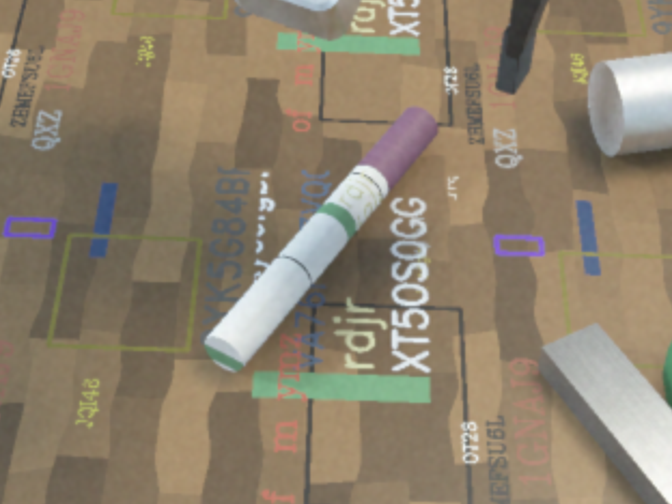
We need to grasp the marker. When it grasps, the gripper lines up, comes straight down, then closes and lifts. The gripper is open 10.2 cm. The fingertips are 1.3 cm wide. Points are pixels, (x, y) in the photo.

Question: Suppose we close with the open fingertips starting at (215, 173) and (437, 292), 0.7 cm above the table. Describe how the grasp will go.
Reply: It's held firmly, and lifts cleanly.
